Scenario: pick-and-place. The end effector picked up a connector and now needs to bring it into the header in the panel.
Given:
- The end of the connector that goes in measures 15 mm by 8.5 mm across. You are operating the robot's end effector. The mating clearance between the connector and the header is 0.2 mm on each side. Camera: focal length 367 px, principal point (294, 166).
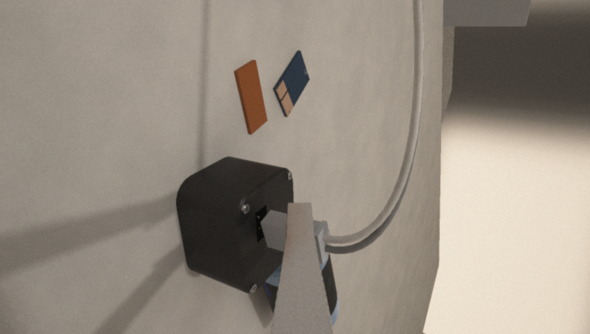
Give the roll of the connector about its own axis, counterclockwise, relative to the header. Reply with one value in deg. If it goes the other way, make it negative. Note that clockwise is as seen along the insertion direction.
+13
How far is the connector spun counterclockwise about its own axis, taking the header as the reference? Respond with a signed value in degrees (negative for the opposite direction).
+13
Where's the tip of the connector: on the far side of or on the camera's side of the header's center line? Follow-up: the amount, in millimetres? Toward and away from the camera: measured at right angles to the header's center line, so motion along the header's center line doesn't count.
1 mm to the camera's side
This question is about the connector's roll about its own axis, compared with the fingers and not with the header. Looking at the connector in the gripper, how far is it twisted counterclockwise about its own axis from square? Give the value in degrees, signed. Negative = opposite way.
+13
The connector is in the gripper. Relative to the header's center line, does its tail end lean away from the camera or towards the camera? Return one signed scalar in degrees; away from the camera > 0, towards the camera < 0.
-1
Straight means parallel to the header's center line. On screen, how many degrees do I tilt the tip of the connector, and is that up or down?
2°, up
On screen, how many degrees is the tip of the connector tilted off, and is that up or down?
2°, down
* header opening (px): (261, 223)
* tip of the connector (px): (268, 228)
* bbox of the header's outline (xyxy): [254, 204, 268, 242]
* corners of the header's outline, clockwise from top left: (254, 213), (266, 204), (268, 232), (257, 242)
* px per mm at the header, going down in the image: 2.2
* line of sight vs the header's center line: 60°
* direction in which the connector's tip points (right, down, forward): [-0.87, -0.14, 0.47]
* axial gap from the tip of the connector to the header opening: 5 mm
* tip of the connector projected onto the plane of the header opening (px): (259, 225)
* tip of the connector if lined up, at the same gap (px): (270, 226)
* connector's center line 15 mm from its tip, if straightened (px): (297, 237)
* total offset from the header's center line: 2 mm
